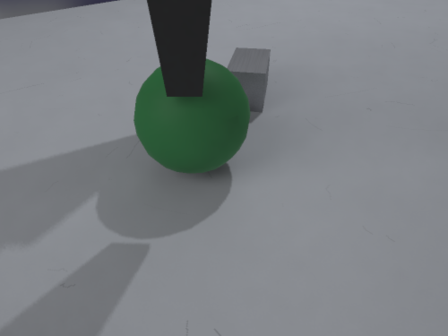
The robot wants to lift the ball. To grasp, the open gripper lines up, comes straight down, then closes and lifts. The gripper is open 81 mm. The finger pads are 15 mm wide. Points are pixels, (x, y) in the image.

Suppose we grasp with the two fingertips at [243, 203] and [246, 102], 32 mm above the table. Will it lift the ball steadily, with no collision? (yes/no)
no
